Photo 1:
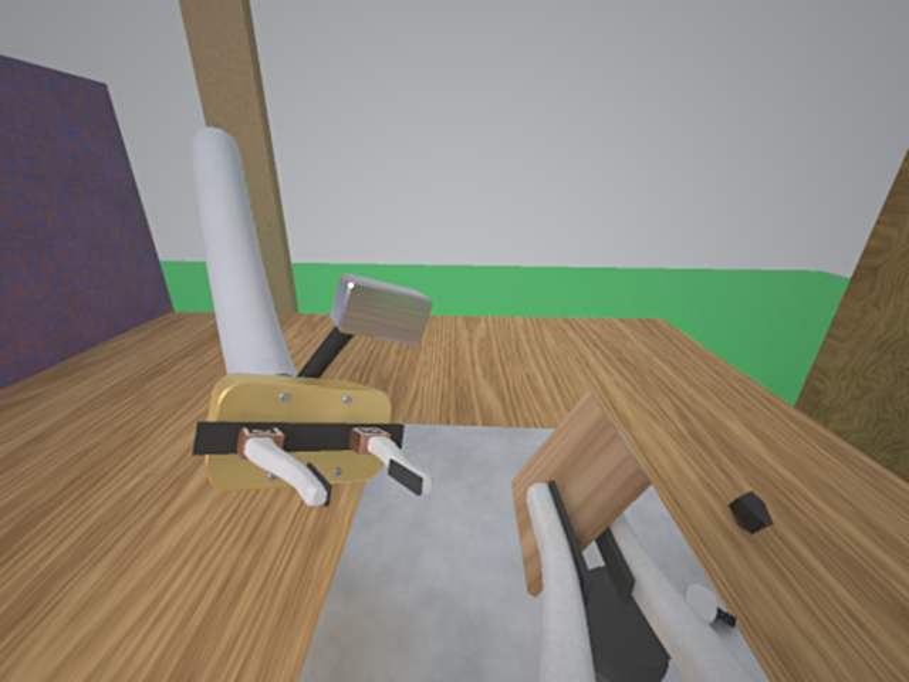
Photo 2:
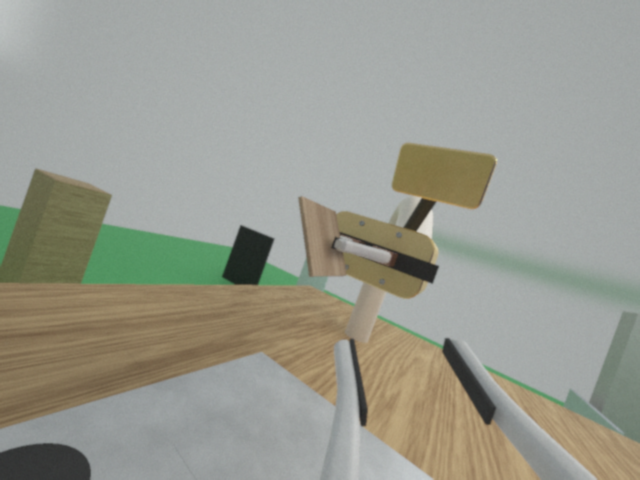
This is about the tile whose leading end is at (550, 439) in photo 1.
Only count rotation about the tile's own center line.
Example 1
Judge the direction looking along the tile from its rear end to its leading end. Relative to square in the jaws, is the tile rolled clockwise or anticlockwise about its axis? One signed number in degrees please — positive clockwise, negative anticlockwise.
32
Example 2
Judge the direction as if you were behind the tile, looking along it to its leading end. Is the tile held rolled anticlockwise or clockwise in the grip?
Clockwise
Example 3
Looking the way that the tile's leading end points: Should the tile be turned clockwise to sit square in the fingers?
No
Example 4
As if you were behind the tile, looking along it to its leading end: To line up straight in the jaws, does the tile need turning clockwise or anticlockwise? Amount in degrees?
32° anticlockwise
